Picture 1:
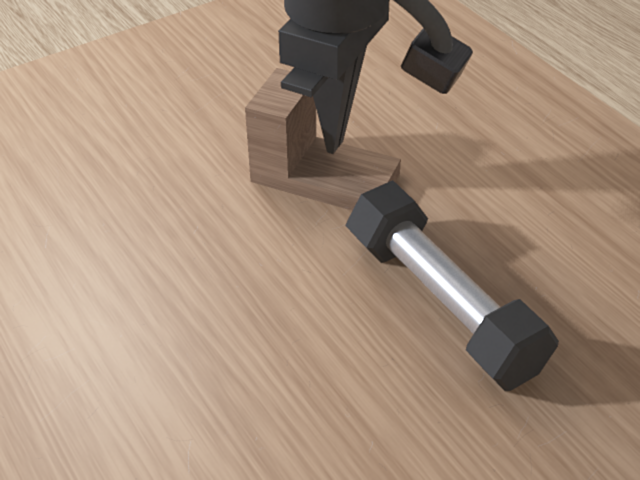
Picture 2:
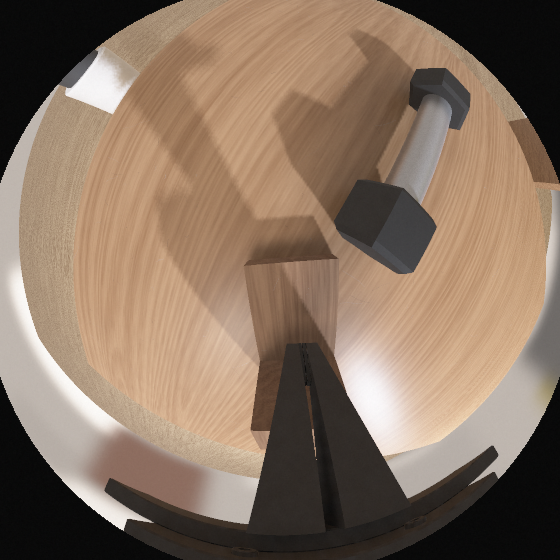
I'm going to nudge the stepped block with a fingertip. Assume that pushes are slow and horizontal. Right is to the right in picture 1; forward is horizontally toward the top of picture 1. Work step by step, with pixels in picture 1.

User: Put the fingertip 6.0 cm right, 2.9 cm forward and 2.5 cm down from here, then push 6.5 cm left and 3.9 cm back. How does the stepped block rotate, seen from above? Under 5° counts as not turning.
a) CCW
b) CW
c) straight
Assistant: Center of mass: (302, 144)
Path: (411, 149) to (328, 183)
Looking along the push, its line passes 3.0 cm left of the center of mass.
Pushing on the left turns it clockwise.
Answer: b
